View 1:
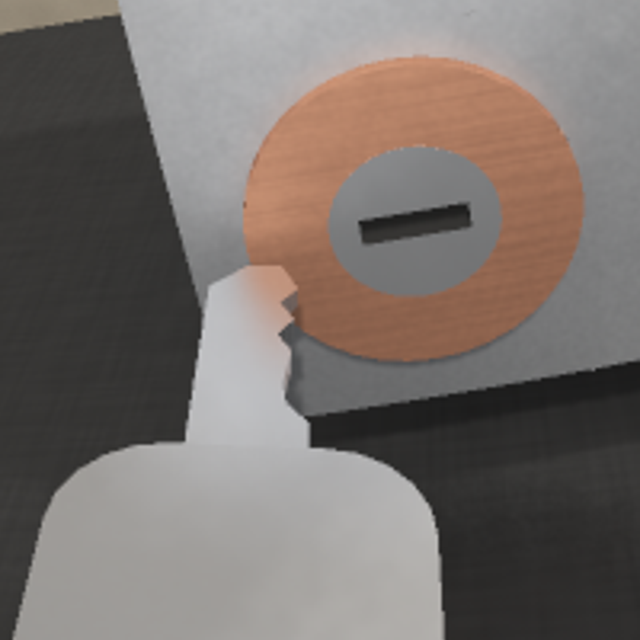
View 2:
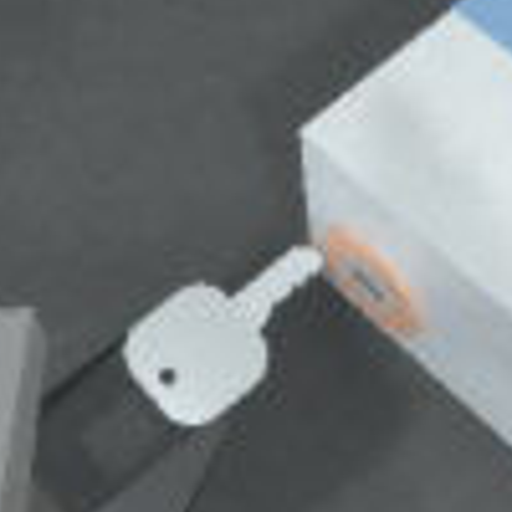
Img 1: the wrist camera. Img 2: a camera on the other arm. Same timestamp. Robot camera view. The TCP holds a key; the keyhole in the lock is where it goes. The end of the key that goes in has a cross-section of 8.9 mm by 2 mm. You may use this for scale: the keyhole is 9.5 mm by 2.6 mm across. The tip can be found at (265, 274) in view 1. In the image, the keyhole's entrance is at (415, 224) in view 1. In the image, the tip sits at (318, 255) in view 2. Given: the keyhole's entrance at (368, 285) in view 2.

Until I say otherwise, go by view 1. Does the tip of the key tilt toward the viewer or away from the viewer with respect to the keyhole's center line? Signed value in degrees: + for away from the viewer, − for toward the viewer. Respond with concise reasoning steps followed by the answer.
If it were straight, the key would be seen about 33° from end-on
It's seen about 39° from end-on
Its back end leans 39 - 33 = 6° away from the viewer, so its tip points toward the viewer
Answer: -6
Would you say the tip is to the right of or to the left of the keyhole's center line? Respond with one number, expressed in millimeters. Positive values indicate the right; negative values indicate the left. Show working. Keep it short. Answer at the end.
Tip at (265, 274), keyhole at (415, 224)
Gap along the axis ≈ 2.1 mm
Pushed straight in, it lands at (266, 261)
Its miss has a component of 151.7 px to the left
Scale that way ≈ 11.65 px/mm
Offset = 151.7 / 11.65 = 13.0 mm
Answer: -13.0
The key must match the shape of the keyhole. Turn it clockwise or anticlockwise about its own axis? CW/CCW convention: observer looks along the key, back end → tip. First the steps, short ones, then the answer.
Across its tip, its midline runs from (249, 273) to (281, 274)
Matched to the keyhole, that would run from (250, 276) to (281, 272)
So it's rolled about 11° clockwise
Answer: Anticlockwise
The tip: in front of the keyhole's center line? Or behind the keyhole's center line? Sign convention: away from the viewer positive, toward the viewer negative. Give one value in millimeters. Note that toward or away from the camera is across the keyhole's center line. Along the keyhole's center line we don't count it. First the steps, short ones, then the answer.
View 1: tip at (265, 274), keyhole at (415, 224)
View 2: tip at (318, 255), keyhole at (368, 285)
Let g be the gap along the axis, d the offset away from view 1's camera, and s the offset to the right in view 1
s ≈ -13.0 mm
In view 1 it looks 2.0 mm out along the axis: 0.52 g + 0.85 d + 0.11 s = 2.0
In view 2 it looks 3.8 mm out along the axis: 0.95 g + 0.3 d - 0.08 s = 3.8
Solving: g = 2.0 mm, d = 2.8 mm
Answer: 2.8
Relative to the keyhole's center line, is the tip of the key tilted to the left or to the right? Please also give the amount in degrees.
Right, 3°
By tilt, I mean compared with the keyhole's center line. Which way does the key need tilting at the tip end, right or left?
Left
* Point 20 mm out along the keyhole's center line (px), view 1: (440, 367)
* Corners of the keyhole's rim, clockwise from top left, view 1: (358, 220), (468, 201), (471, 227), (362, 245)
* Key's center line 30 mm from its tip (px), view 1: (237, 555)
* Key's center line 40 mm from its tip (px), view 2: (176, 371)
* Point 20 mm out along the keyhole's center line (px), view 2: (300, 345)
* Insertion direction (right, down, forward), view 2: [0.70, -0.61, 0.37]
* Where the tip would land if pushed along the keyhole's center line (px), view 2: (325, 249)
